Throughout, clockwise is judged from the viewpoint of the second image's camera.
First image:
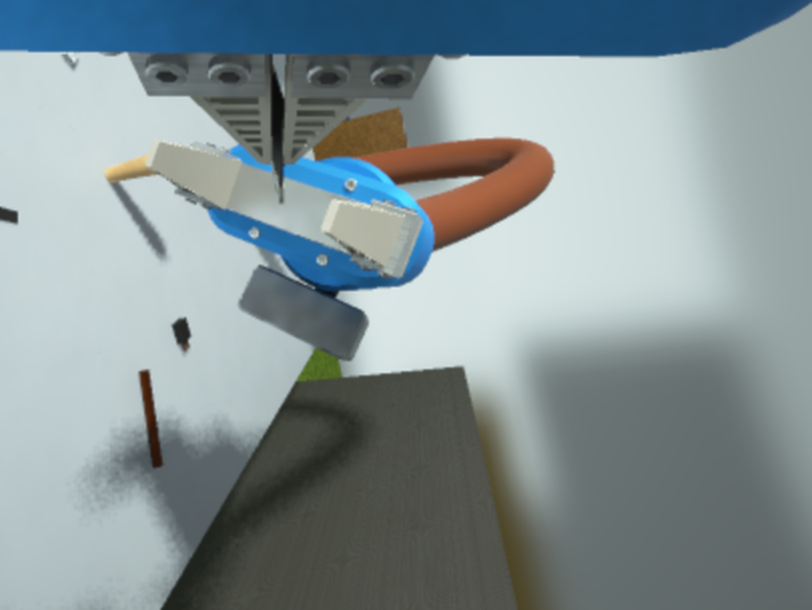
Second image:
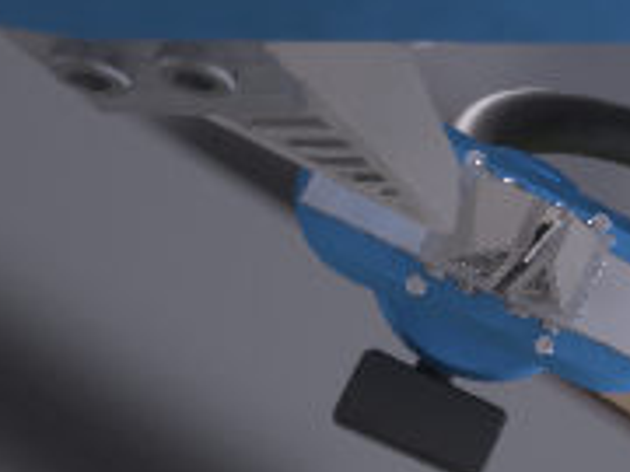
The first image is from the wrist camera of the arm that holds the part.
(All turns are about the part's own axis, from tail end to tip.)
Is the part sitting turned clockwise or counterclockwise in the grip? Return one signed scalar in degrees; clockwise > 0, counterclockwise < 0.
15

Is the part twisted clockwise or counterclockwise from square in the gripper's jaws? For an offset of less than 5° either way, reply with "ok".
clockwise
